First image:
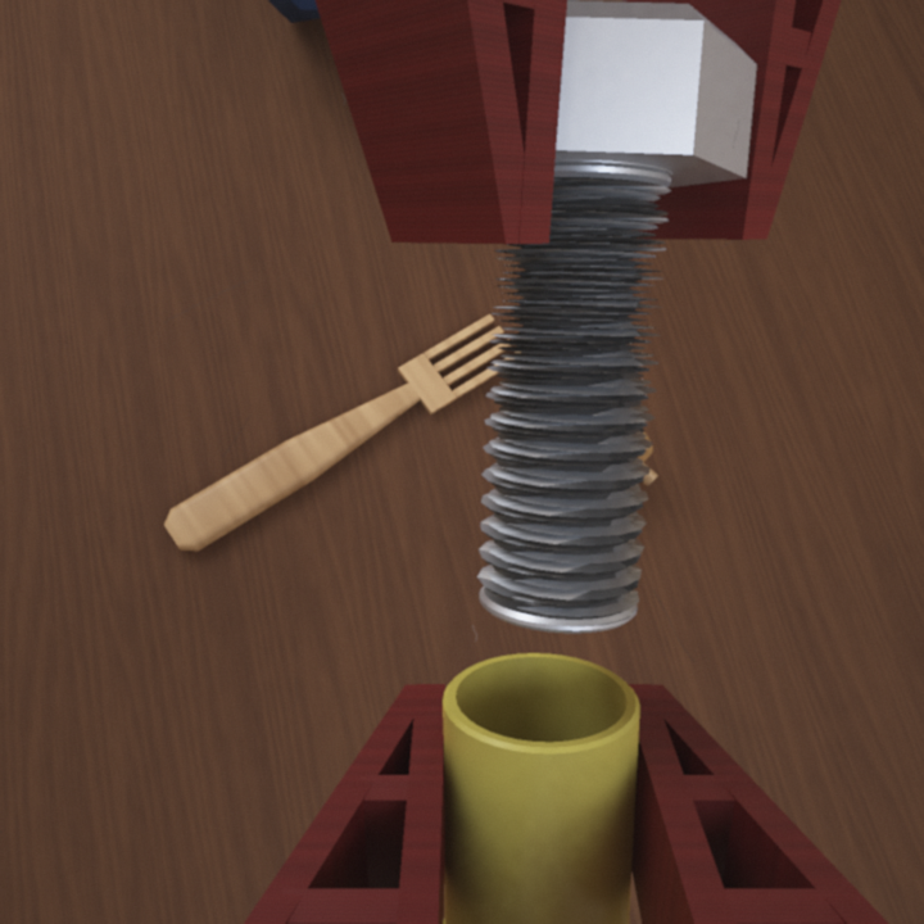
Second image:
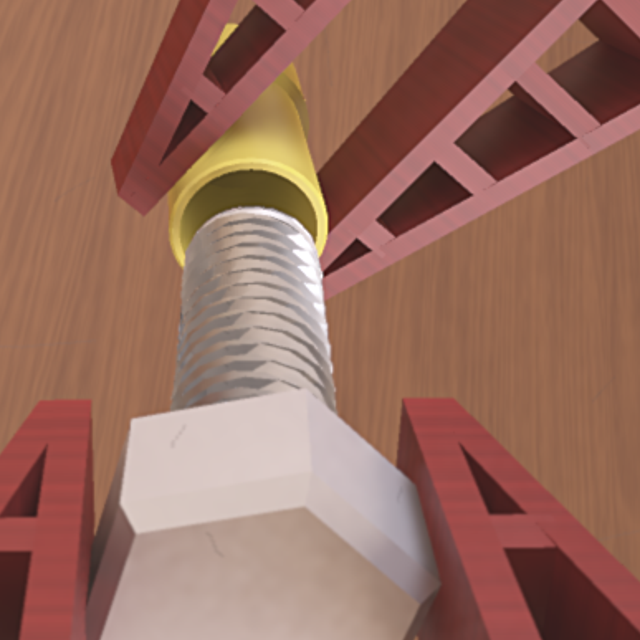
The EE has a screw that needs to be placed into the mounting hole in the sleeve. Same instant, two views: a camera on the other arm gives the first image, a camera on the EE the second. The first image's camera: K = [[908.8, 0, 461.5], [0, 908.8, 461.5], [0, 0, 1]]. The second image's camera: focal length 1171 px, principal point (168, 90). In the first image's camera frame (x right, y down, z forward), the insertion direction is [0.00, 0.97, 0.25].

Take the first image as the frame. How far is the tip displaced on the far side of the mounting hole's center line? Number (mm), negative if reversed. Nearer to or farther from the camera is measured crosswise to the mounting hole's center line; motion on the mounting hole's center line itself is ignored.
-0.8
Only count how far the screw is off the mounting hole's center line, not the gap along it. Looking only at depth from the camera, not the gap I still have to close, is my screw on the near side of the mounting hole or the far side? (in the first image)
It's on the near side.
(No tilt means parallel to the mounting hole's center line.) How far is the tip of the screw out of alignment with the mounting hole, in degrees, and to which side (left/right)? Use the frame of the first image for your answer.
2 degrees, left
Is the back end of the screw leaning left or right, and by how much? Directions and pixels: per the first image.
Right, 2°
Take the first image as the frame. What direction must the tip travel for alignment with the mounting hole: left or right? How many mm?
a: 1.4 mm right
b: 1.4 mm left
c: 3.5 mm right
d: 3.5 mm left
b
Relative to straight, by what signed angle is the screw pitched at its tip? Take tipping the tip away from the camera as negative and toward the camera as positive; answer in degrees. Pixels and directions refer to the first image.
+4°
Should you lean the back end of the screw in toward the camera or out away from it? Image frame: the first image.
toward
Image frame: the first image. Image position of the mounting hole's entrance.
(540, 695)
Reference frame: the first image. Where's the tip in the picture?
(557, 605)
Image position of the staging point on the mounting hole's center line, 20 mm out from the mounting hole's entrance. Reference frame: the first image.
(544, 507)
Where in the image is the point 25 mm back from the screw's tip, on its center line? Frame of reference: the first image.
(573, 349)
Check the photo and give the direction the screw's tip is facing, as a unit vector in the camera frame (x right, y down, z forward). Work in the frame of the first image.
[-0.04, 0.98, 0.19]
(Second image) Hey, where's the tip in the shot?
(252, 262)
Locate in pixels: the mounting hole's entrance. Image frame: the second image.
(248, 231)
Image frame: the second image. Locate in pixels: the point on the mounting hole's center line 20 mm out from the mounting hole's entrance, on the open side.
(262, 321)
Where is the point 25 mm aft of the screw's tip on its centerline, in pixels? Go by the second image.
(253, 400)
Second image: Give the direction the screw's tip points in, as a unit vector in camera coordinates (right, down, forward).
[0.06, -0.40, 0.91]
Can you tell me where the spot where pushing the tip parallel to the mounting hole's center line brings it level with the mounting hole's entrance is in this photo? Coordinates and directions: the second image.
(245, 220)
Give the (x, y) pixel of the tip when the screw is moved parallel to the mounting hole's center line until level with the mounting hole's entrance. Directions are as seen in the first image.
(554, 700)
